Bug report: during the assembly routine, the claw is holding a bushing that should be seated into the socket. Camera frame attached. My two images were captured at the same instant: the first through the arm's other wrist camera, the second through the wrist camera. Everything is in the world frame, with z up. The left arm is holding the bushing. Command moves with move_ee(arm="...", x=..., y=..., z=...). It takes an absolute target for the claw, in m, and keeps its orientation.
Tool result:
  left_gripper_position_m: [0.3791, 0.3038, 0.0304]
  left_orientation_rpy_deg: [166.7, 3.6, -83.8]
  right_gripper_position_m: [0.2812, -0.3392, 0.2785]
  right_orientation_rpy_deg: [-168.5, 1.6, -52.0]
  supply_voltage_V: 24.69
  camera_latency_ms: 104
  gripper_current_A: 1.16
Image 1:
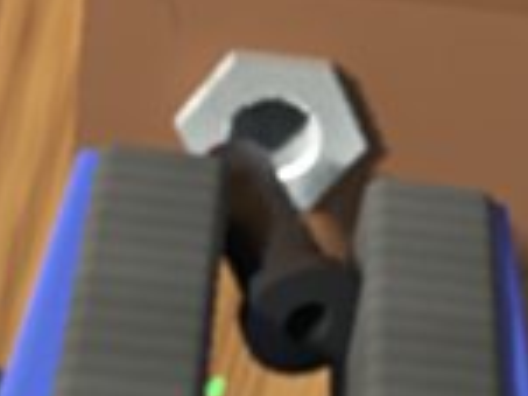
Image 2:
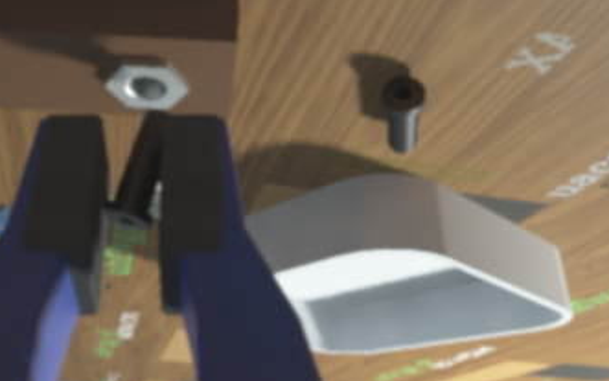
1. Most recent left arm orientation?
[166.7, 3.6, -83.8]

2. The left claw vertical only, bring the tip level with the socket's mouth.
move_ee(arm="left", x=0.3791, y=0.3038, z=0.0238)
